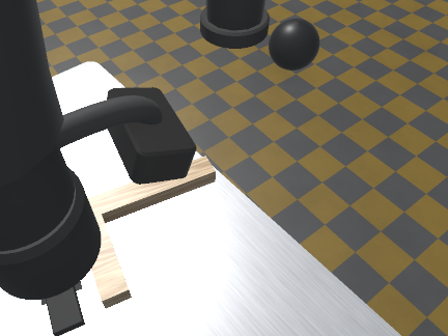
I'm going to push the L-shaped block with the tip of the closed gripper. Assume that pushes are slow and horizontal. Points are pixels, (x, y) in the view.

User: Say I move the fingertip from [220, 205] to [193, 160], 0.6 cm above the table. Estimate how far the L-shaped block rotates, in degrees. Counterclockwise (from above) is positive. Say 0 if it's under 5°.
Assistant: 21
